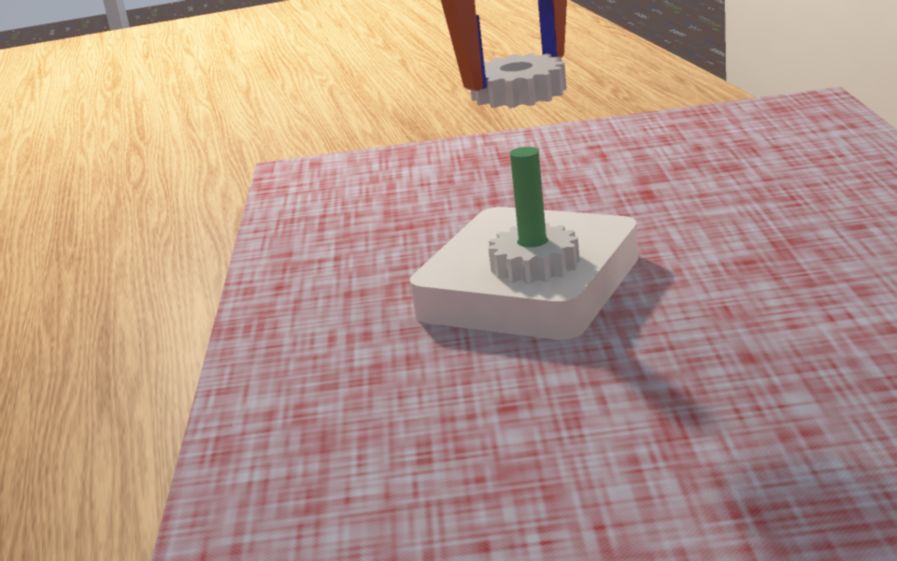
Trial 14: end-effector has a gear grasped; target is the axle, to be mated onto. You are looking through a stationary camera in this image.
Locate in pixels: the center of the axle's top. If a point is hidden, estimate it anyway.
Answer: [524, 151]

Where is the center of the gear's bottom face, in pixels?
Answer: [518, 93]

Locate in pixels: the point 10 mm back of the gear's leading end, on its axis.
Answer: [516, 70]

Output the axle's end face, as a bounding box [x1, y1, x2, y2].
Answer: [509, 146, 538, 156]

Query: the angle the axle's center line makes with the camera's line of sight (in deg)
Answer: 70 degrees

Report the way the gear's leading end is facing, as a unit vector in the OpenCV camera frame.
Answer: [0.12, 0.90, 0.43]

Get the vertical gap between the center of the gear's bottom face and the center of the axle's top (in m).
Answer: 0.0269 m

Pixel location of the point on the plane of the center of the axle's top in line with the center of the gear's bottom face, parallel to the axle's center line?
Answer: [524, 151]

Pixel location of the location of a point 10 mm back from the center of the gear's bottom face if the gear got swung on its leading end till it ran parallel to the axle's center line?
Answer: [516, 70]
